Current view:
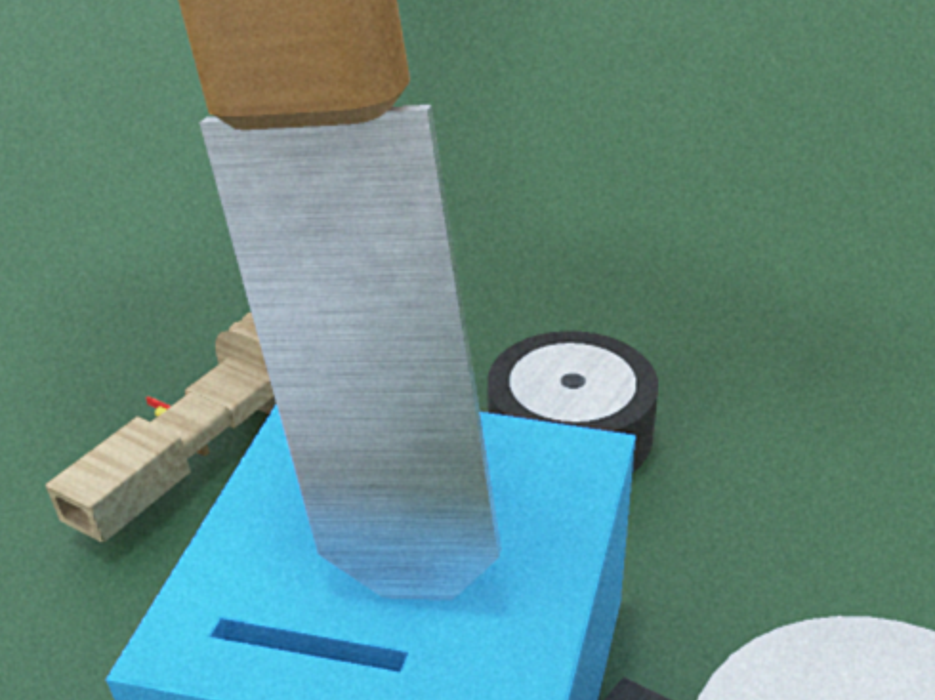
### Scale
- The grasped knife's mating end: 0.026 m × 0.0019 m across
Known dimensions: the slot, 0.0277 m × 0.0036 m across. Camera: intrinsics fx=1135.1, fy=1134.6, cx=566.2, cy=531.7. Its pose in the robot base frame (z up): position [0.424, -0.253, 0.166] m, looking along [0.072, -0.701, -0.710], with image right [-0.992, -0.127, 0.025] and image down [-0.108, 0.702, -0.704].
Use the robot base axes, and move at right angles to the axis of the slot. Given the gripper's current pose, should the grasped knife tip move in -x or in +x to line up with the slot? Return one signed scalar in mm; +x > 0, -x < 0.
13.6
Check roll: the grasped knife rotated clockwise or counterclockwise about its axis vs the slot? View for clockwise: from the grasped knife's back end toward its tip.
counterclockwise
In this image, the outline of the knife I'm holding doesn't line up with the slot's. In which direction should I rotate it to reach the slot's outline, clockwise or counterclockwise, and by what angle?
Clockwise, 3°.
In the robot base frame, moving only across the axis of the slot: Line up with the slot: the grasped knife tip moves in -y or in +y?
+y
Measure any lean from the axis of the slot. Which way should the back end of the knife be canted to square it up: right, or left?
It should be canted right.
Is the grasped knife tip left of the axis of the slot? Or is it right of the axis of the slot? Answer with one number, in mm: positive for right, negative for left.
16.0
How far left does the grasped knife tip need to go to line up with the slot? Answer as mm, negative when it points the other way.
16.0
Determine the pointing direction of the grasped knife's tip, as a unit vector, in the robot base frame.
[-0.14, 0.16, -0.98]
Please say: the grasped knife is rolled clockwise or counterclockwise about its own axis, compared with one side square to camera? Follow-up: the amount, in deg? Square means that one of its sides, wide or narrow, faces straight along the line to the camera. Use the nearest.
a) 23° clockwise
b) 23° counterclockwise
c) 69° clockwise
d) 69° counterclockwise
a
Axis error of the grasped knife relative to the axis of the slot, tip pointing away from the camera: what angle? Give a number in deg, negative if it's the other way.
-12
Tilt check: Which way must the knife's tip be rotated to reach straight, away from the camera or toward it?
The tip must be rotated 12° away from the camera.
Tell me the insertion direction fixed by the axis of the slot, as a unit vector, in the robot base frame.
[0.00, 0.00, -1.00]
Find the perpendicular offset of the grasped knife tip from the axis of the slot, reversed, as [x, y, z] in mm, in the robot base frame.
[13.6, 9.3, 0.0]
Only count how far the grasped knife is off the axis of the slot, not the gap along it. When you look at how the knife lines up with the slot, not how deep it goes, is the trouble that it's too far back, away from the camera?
Yes
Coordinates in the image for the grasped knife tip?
(418, 596)
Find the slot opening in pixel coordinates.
(308, 643)
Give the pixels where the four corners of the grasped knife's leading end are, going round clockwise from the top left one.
(385, 594), (454, 595), (452, 599), (383, 598)
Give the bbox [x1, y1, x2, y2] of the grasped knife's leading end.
[383, 594, 454, 599]
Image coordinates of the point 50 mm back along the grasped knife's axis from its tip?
(346, 263)
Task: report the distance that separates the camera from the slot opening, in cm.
16.2 cm
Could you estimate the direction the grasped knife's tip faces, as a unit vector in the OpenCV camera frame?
[0.09, 0.81, 0.57]
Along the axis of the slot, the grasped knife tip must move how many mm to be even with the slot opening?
1.7 mm
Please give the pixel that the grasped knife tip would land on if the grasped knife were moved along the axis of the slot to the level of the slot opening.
(419, 604)
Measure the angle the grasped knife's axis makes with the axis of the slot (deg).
12°
